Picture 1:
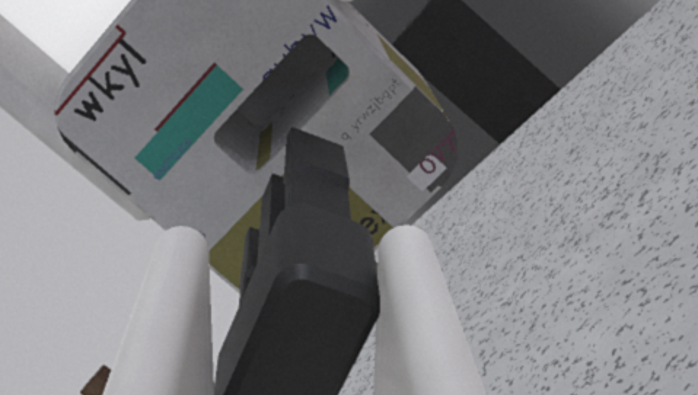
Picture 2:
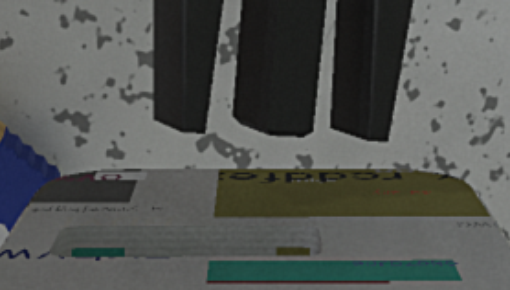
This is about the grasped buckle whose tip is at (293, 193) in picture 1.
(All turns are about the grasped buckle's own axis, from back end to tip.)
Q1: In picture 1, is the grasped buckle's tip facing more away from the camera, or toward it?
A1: away

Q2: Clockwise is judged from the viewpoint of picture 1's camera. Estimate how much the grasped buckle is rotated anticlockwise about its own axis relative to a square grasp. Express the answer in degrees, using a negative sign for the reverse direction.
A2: -22

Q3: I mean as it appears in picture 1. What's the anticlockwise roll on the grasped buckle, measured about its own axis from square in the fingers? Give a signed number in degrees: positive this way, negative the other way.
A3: -22

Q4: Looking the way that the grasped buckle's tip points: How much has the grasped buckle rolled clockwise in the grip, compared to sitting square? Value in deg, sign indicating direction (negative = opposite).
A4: +22

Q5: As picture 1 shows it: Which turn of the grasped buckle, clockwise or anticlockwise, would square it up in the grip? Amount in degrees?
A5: anticlockwise, 22°
